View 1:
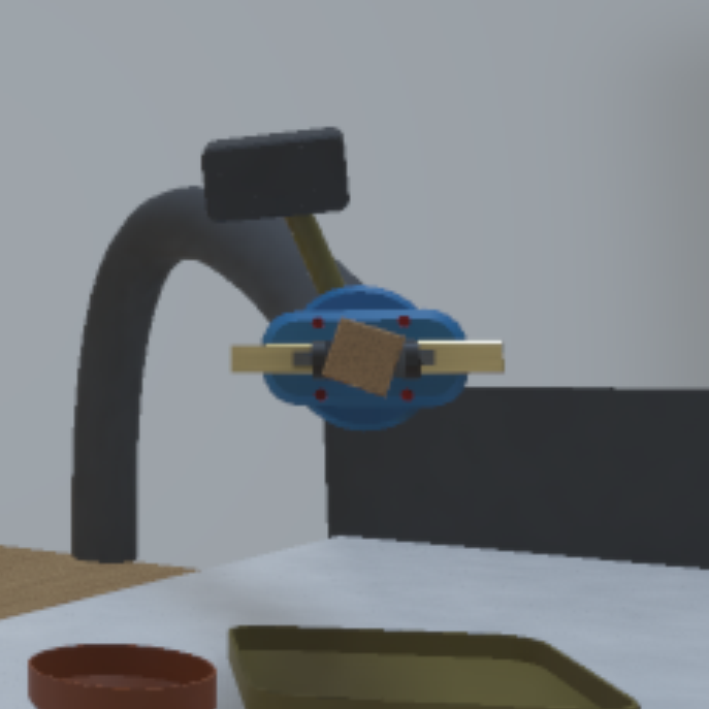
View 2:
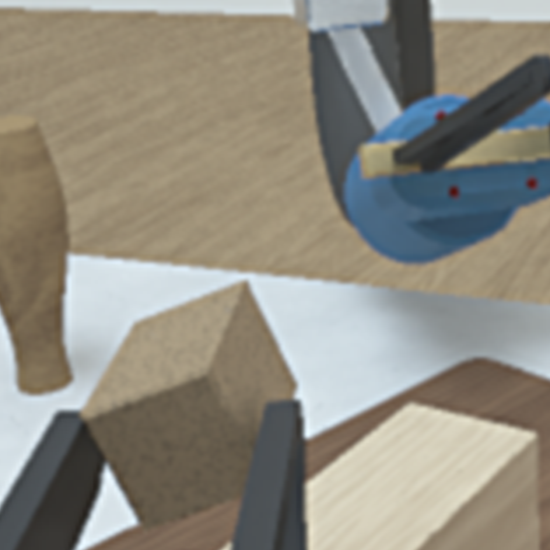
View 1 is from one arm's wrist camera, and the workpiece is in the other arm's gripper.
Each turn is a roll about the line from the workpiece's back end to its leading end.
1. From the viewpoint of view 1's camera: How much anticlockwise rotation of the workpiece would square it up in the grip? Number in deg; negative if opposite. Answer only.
20
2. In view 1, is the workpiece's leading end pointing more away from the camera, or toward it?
Toward
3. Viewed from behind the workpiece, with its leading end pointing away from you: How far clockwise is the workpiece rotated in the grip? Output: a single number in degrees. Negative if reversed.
-20
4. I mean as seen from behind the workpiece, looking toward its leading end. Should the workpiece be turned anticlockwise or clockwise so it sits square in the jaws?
Clockwise
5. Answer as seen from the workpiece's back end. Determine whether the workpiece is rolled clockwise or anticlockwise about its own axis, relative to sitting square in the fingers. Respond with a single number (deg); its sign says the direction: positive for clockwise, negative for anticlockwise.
-20
